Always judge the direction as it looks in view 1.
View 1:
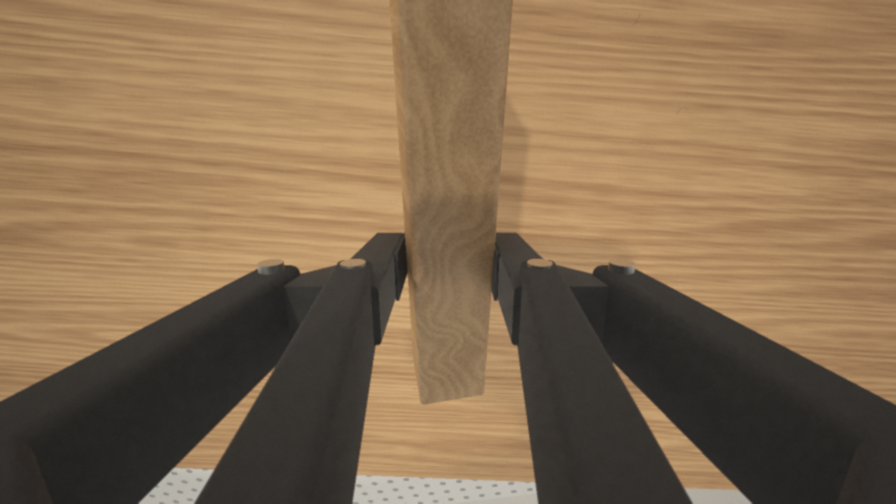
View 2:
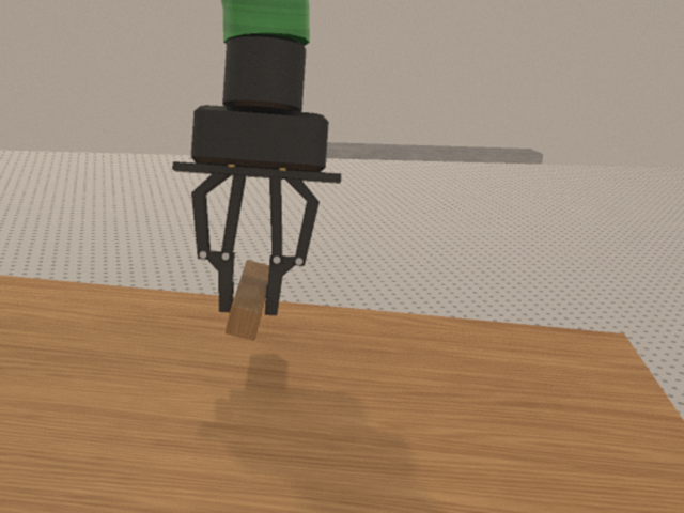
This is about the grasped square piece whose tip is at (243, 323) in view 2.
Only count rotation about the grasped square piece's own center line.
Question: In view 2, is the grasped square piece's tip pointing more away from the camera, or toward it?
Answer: toward

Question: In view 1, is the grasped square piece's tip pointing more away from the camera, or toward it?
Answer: away

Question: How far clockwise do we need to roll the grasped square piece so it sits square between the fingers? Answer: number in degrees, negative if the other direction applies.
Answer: 11
